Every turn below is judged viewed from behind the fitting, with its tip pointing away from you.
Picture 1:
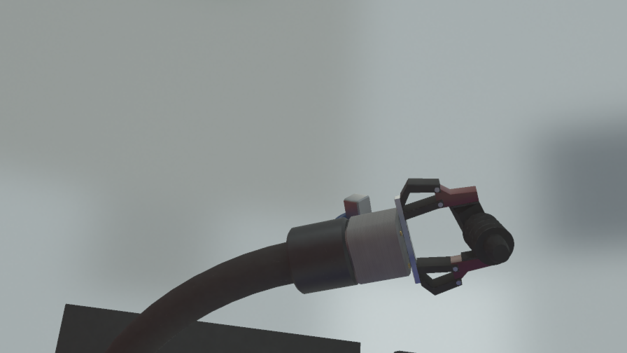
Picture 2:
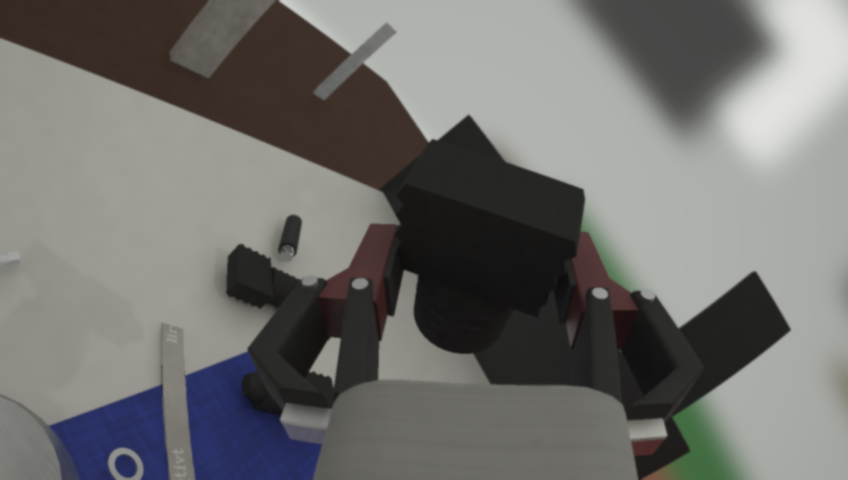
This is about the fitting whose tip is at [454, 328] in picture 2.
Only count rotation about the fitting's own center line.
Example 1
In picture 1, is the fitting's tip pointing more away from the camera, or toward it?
Toward
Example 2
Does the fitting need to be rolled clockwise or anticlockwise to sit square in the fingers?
Anticlockwise
